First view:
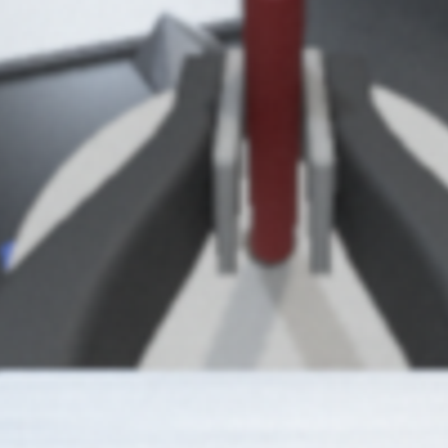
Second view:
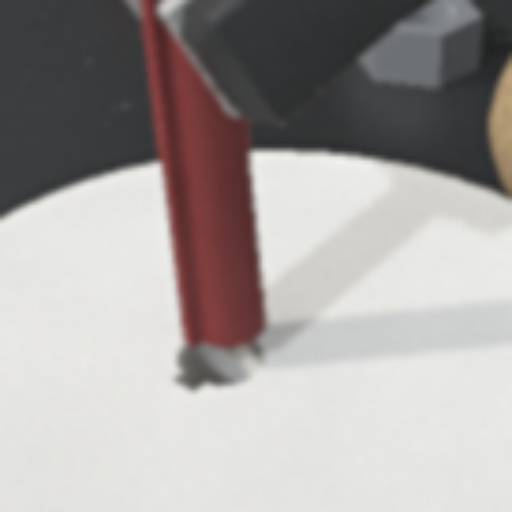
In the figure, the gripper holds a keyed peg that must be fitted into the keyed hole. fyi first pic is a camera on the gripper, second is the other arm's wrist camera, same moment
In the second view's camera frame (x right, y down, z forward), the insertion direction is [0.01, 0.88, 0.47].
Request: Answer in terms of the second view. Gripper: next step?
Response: Swing the keyed peg's upper end 4.4° right and 3.7° to the near side, pivoting on its tip. Turn it 18.4° counterclockwise, as seen from its upper end. Shift the keyed peg 1 mm left and 2 mm to the near side. Then push it straight in.
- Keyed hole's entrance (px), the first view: [270, 241]
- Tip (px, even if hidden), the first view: [273, 243]
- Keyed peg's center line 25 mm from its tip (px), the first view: [273, 155]
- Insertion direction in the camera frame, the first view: [0.09, 0.66, 0.75]
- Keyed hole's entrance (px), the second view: [220, 358]
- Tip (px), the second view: [230, 330]
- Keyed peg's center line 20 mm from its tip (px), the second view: [213, 175]
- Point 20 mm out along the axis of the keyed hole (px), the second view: [217, 209]
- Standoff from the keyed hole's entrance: 3 mm
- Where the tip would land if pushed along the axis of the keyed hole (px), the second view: [230, 349]
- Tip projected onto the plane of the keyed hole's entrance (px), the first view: [275, 250]
